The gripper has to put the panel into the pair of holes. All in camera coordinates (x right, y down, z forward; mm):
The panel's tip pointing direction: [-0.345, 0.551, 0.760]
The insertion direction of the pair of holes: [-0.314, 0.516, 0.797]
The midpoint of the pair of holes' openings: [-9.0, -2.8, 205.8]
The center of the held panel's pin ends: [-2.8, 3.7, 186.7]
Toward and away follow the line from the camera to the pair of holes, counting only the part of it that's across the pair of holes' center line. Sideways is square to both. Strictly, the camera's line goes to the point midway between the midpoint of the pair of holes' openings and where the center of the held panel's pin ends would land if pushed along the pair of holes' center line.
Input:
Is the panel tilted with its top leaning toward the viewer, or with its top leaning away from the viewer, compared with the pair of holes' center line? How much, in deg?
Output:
3° away
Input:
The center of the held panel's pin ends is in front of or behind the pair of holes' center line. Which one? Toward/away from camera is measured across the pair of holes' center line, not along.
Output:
In front
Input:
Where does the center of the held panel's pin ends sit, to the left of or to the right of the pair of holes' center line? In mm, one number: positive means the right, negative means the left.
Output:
+8
